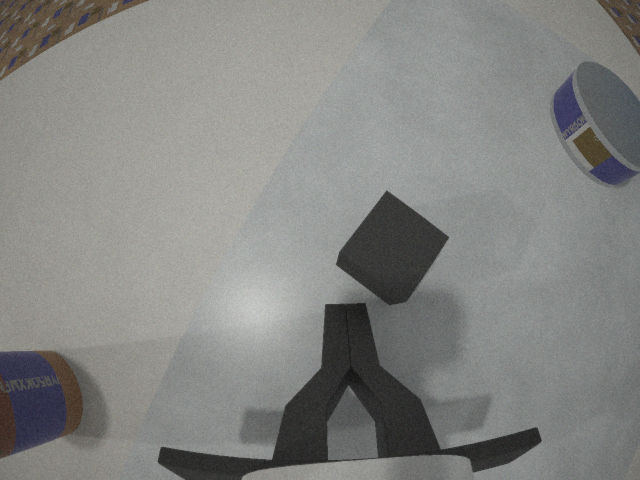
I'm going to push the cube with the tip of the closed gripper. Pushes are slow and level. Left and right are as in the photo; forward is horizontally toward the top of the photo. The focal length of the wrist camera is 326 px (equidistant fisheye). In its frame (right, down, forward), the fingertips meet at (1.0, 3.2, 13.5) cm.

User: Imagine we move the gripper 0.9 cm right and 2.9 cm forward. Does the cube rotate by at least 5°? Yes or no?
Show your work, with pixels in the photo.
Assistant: The push goes from (344, 315) to (364, 248).
In the photo, it goes mostly up.
The center of mass is at (388, 252).
The push's line passes left of the center of mass.
Pushing up, left of the center of mass, turns it clockwise.
Answer: Yes
